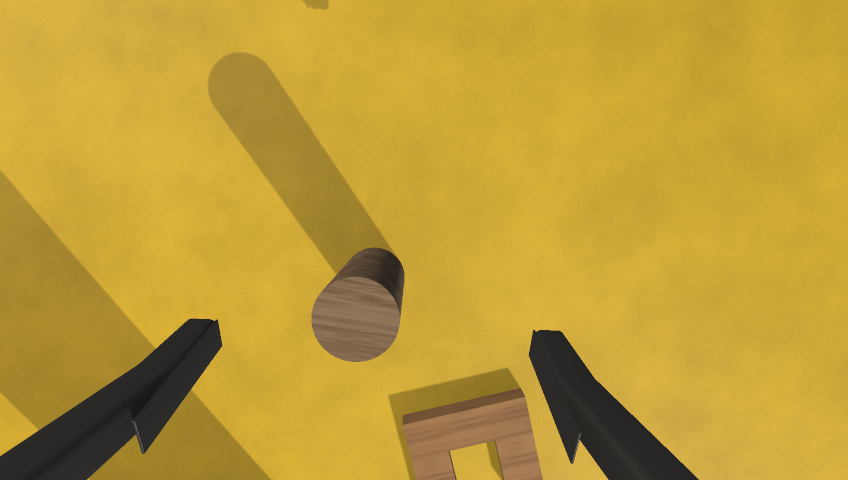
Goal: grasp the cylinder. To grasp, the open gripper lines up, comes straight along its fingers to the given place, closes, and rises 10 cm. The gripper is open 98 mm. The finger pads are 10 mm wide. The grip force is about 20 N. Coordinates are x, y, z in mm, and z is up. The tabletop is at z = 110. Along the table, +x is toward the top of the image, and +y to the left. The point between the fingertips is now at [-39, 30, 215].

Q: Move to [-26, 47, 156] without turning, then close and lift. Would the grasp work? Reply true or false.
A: true
